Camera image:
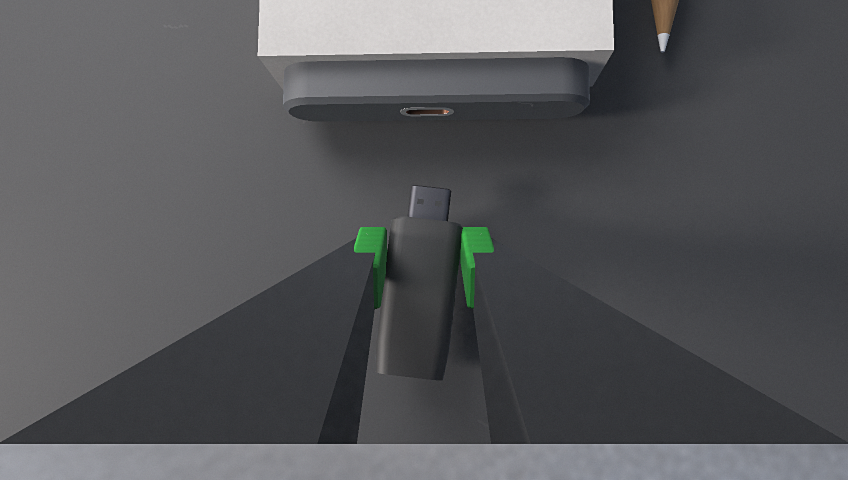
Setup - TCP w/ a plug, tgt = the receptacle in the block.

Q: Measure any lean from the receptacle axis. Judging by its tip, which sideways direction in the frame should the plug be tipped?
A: Left
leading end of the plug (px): (431, 187)
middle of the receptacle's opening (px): (427, 111)
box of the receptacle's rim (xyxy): [405, 109, 448, 114]
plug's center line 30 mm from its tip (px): (414, 335)
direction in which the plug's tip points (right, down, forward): [0.12, -0.99, 0.12]
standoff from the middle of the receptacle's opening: 16 mm
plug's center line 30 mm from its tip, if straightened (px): (431, 336)
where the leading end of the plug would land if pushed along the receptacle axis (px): (431, 111)
